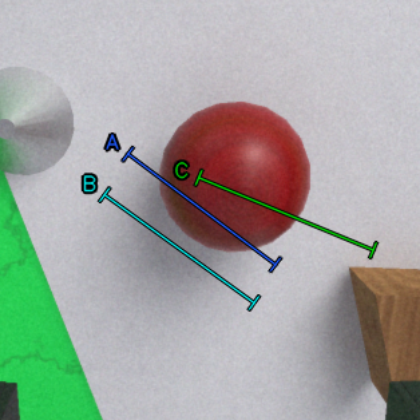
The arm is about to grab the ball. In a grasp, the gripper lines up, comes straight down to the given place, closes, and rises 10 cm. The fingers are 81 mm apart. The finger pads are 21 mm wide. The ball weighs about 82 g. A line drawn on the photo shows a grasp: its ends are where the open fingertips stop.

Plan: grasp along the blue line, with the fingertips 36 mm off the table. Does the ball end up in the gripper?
Yes.
